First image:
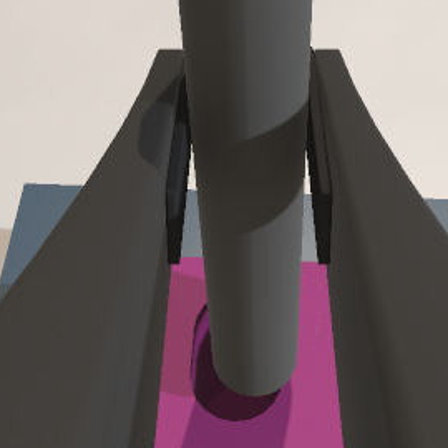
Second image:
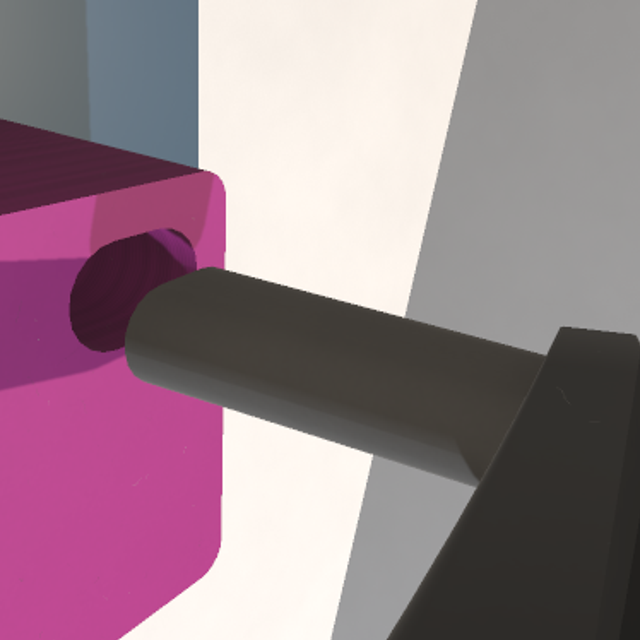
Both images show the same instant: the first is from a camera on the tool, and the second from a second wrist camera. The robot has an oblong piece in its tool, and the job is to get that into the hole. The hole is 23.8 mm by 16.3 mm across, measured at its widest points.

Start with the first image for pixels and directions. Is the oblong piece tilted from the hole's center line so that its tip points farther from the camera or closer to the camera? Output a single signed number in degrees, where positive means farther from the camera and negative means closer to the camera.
0

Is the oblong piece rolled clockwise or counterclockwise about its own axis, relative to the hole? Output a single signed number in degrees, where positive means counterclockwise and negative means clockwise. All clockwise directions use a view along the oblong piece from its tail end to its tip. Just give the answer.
+3

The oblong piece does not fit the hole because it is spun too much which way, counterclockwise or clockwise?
counterclockwise

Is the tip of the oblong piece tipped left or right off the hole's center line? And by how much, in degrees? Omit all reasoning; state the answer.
right, 1°

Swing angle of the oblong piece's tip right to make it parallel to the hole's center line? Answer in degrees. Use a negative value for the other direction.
-1
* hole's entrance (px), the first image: (237, 352)
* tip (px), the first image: (254, 331)
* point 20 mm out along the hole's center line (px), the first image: (236, 297)
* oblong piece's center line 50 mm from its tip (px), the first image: (250, 161)
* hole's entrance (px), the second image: (137, 288)
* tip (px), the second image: (184, 323)
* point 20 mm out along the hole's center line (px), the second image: (252, 323)
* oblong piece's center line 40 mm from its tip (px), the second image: (432, 395)
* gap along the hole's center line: 8 mm
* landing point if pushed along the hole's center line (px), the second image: (137, 308)
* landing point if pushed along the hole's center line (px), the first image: (254, 353)

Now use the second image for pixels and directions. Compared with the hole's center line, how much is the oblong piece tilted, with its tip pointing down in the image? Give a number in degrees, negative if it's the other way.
+1
